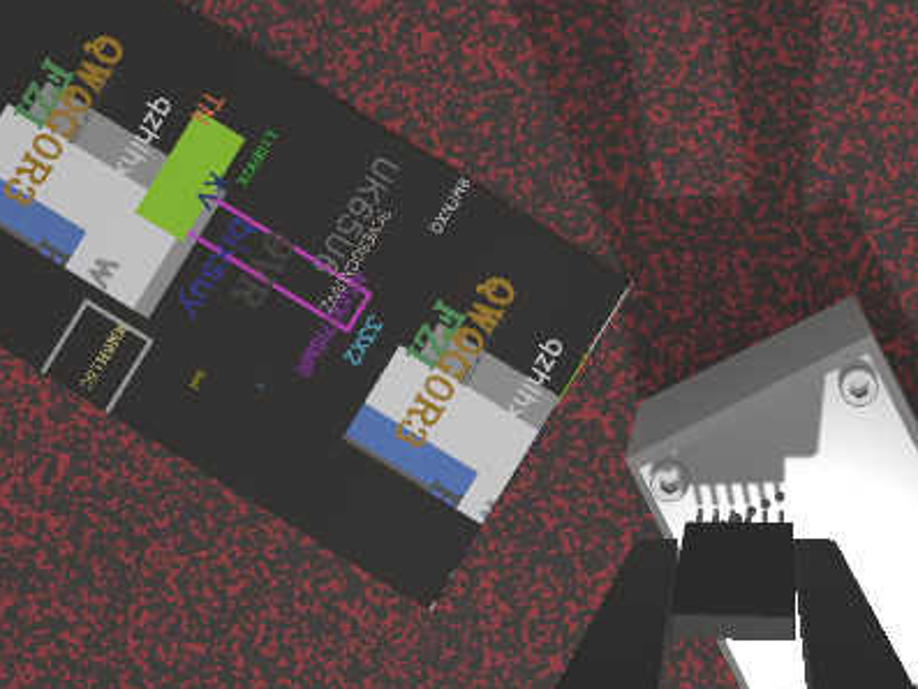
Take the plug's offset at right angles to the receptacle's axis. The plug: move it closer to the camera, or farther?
Farther
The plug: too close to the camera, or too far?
Too close
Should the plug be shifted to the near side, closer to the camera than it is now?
No
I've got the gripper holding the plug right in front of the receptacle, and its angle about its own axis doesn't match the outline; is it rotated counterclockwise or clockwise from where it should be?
It's rotated 27° clockwise from where it should be.
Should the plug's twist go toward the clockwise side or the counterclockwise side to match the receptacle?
counterclockwise
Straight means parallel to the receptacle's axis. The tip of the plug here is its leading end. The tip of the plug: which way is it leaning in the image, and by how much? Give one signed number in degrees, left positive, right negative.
-2°
